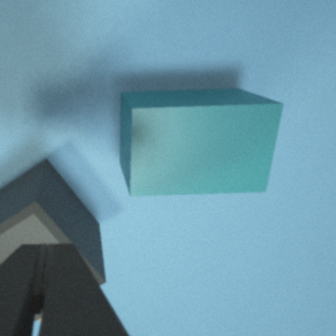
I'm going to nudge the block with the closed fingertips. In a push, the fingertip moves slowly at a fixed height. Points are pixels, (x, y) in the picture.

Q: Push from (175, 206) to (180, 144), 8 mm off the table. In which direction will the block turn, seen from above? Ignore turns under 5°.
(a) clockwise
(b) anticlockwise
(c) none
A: c
